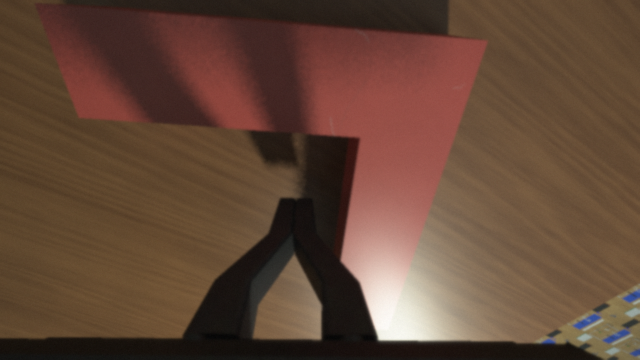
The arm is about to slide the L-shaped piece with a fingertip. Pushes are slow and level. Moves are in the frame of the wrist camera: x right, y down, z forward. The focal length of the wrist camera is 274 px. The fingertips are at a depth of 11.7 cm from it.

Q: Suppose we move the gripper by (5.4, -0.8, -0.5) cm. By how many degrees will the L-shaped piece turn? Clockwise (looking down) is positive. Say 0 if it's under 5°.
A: -26

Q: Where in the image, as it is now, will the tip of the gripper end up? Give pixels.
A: (428, 192)

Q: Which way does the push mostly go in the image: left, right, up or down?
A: right

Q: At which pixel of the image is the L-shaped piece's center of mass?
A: (328, 162)
